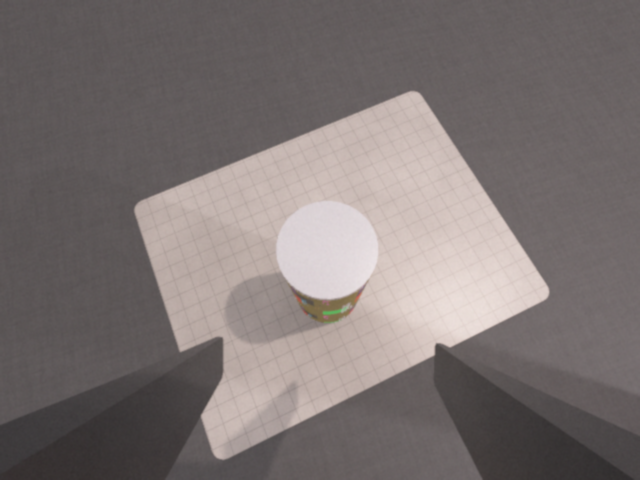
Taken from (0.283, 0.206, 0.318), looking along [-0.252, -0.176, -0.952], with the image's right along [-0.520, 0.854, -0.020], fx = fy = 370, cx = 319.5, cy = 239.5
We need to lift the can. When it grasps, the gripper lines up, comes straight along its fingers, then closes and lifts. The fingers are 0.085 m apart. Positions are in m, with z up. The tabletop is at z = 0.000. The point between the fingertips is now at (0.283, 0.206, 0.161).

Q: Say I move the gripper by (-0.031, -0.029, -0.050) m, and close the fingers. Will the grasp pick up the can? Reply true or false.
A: true
